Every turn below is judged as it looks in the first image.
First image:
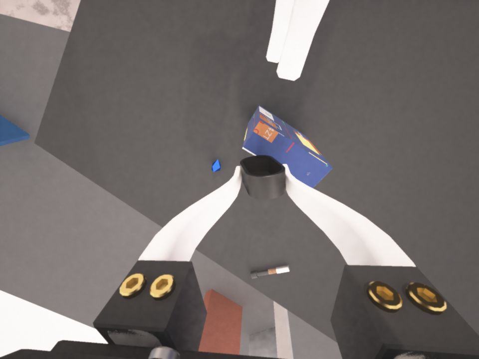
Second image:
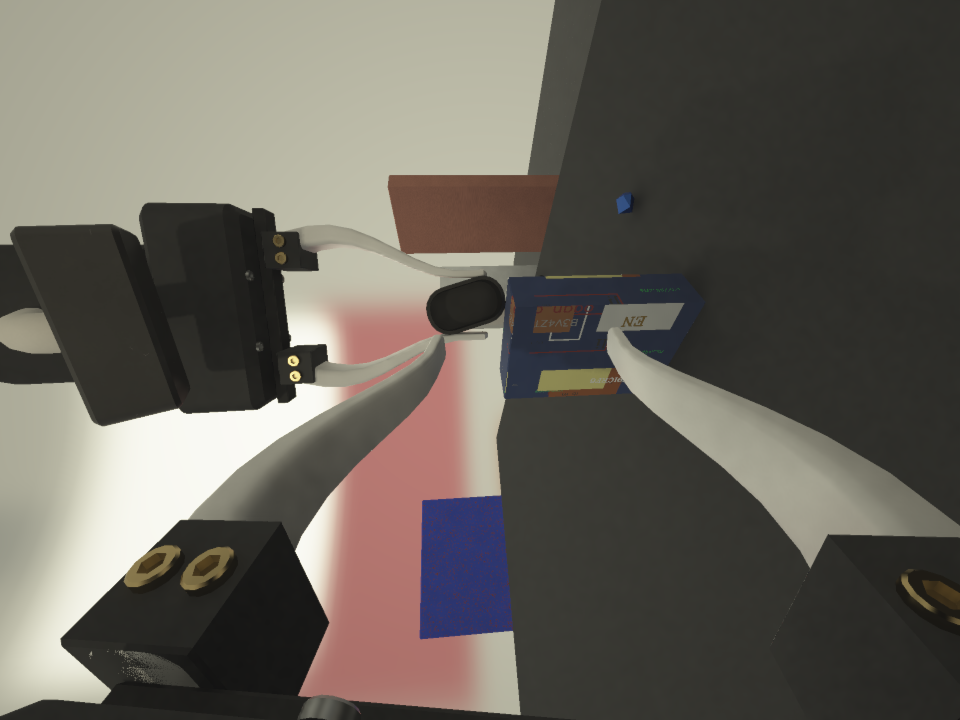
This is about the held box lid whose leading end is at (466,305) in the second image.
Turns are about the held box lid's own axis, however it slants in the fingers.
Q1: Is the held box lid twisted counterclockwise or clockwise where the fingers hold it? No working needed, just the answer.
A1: counterclockwise
